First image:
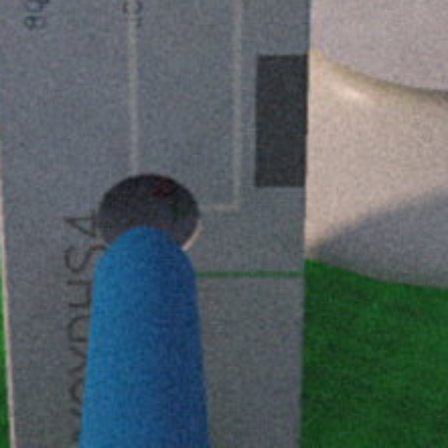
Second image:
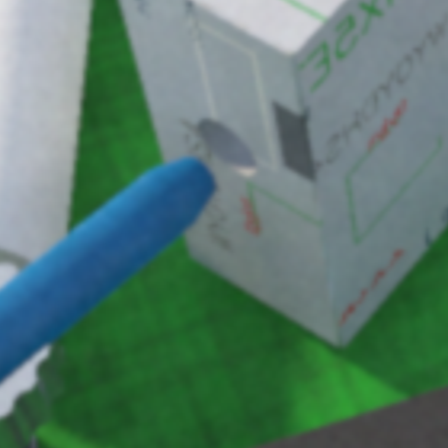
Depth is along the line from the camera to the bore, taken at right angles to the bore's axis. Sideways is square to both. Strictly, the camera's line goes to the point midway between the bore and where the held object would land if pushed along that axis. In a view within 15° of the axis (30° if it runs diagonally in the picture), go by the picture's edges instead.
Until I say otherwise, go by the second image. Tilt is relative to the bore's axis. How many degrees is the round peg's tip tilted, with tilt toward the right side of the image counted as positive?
6°
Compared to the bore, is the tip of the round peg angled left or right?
Right.
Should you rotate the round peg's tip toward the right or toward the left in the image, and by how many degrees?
Toward the left, 6°
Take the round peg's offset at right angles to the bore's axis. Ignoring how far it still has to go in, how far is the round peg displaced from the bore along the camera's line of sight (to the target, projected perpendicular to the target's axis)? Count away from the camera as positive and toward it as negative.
+1 mm
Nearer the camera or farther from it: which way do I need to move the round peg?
Nearer the camera.
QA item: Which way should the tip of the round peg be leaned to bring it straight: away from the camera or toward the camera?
The tip should be leaned 12° toward the camera.
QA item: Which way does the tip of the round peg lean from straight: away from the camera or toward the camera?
The tip leans 12° away from the camera.
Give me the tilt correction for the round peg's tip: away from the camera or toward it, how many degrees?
Toward the camera, 12°
